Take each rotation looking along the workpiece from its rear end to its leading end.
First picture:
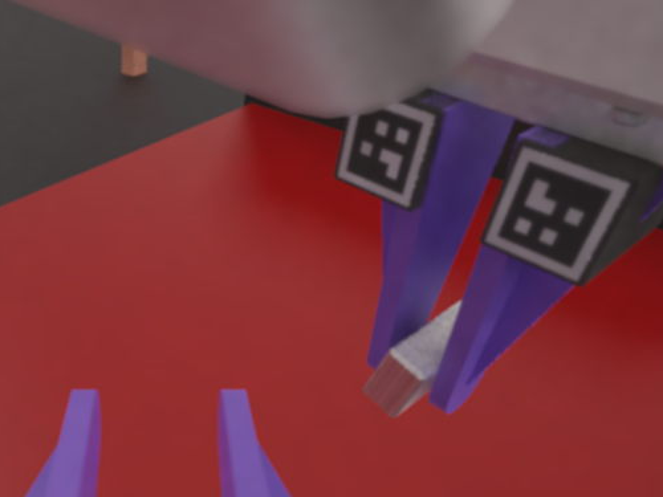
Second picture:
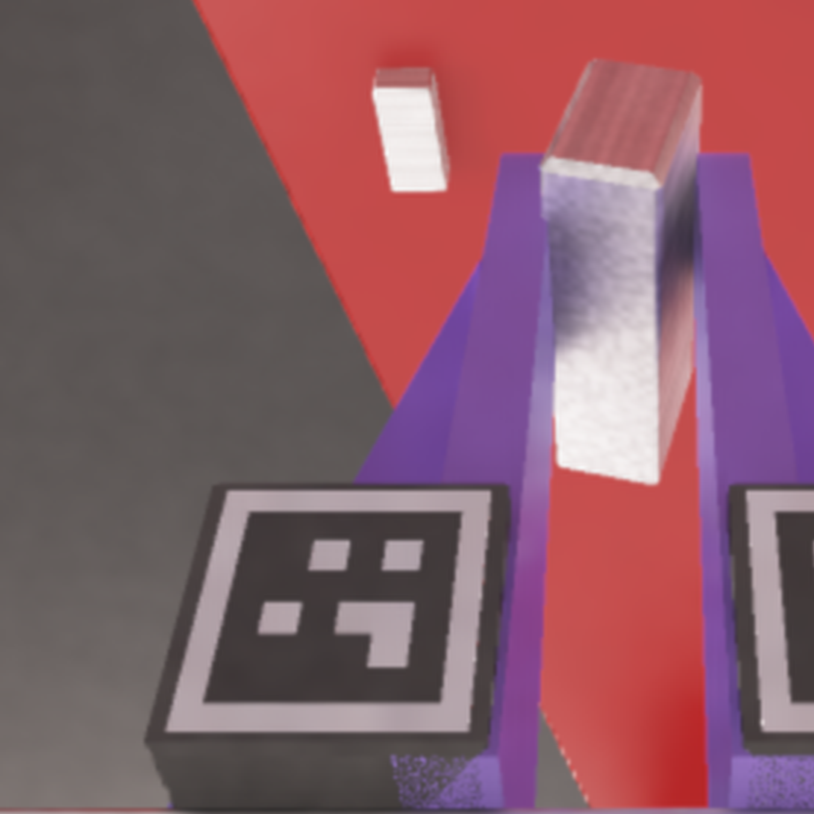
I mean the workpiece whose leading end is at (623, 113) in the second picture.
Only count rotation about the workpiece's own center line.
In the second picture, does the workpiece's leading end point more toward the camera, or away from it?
Toward
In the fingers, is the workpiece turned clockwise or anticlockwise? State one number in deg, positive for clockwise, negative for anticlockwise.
-14
